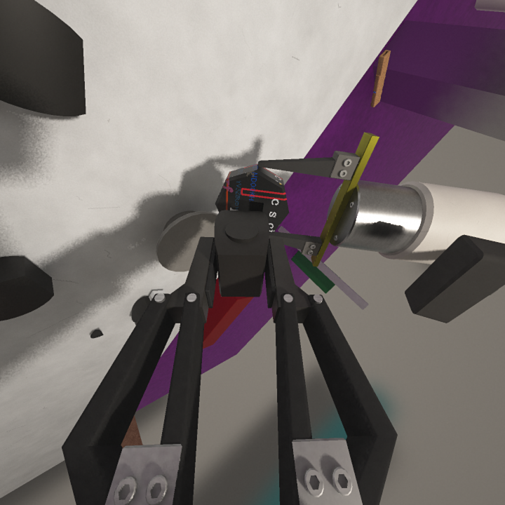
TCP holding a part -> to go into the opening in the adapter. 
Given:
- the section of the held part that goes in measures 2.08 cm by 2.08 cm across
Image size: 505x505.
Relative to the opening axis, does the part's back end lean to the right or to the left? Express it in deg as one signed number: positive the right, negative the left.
4
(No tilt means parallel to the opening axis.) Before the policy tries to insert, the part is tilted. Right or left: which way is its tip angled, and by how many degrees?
Left, 4 degrees
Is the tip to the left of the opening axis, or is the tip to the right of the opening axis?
Left
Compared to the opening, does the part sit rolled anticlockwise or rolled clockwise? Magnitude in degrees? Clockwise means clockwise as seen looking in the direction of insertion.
4° anticlockwise
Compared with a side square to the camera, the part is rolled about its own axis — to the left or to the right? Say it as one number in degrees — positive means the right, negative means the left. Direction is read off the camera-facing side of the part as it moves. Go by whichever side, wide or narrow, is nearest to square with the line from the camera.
0
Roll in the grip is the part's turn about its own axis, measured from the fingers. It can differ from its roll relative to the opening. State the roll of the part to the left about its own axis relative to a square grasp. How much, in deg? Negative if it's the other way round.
0
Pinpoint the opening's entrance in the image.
(250, 212)
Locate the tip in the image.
(242, 221)
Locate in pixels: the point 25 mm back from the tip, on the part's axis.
(241, 239)
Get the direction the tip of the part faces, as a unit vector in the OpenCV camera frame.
[-0.03, -0.65, 0.76]
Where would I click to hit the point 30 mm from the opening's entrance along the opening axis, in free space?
(248, 231)
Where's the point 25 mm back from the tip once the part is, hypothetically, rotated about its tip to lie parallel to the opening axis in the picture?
(239, 239)
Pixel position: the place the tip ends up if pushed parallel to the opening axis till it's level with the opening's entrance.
(243, 213)
